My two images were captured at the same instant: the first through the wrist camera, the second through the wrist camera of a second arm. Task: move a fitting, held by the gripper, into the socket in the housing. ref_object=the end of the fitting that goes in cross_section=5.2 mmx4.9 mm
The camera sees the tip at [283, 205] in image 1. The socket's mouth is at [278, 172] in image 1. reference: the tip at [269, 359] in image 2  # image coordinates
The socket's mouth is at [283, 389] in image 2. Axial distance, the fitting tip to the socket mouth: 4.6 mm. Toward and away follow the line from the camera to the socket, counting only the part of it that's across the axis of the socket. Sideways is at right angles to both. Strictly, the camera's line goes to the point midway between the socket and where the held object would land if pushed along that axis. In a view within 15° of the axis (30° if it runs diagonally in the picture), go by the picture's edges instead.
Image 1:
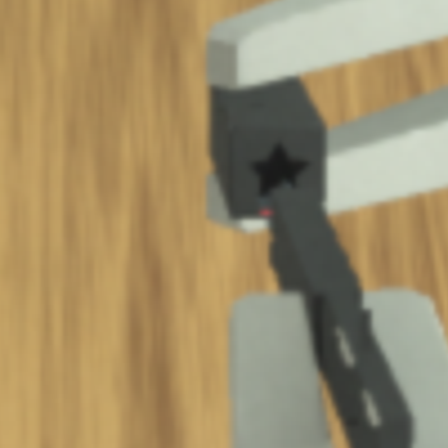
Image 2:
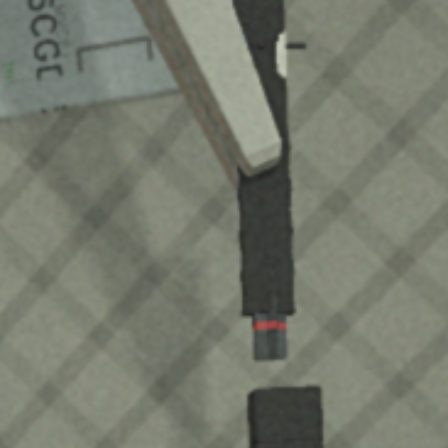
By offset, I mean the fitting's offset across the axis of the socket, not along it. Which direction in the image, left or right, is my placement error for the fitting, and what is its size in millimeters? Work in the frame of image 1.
Left, 0.8 mm

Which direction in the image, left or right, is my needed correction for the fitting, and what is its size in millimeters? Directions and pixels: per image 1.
Right, 0.8 mm

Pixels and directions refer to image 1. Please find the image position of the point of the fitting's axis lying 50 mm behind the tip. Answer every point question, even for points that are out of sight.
[369, 408]

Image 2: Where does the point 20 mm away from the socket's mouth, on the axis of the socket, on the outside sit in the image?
[279, 258]

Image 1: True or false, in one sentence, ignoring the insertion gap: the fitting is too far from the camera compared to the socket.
True, it is too far from the camera.

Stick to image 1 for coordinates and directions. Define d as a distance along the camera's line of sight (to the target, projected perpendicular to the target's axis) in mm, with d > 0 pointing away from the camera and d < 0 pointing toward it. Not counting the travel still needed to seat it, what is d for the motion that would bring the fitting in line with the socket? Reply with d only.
-1.7

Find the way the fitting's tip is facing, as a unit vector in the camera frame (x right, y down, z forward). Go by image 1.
[0.02, -0.35, 0.94]

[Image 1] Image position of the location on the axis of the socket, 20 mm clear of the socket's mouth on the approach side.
[306, 236]

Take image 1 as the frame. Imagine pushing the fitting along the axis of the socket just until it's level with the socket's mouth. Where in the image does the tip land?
[277, 191]

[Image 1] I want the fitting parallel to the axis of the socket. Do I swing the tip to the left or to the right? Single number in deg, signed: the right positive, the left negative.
0.0

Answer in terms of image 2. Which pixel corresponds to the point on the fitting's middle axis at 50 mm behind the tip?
[259, 32]

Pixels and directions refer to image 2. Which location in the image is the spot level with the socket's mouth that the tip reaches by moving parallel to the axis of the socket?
[270, 389]
